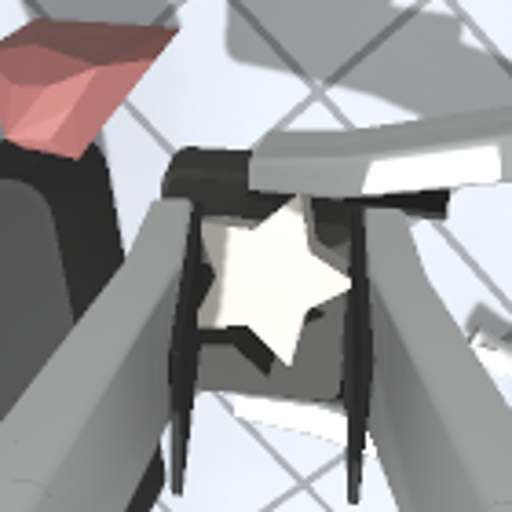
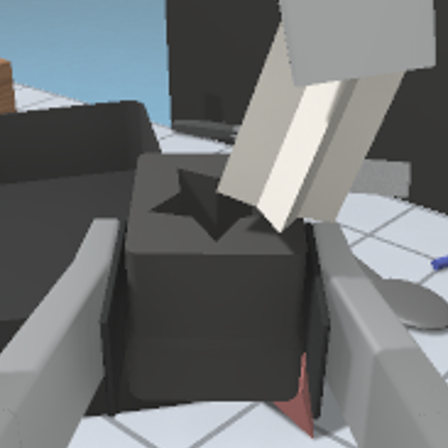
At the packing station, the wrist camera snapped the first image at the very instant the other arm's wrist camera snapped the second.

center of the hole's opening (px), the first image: [248, 308]
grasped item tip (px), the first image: [282, 261]
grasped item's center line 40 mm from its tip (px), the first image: [269, 276]
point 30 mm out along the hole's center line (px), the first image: [237, 378]
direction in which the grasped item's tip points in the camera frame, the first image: [0.07, -0.08, 0.99]
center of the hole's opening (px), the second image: [216, 199]
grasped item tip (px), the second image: [274, 196]
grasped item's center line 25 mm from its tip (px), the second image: [320, 88]
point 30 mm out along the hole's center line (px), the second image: [217, 69]
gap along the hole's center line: 5.0 mm
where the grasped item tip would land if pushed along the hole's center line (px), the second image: [273, 216]
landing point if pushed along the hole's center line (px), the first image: [283, 252]
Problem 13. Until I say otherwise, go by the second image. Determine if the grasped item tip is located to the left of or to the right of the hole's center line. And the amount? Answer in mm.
right, 11.9 mm
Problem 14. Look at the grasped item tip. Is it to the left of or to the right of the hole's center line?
right
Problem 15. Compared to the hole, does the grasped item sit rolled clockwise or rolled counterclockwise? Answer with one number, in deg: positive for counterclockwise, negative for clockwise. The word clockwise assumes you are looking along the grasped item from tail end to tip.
1
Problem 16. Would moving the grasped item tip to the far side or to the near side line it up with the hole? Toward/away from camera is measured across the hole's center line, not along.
far side
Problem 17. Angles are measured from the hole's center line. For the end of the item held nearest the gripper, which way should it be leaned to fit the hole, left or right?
left
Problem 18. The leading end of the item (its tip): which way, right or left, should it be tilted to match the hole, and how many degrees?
Right, 17°
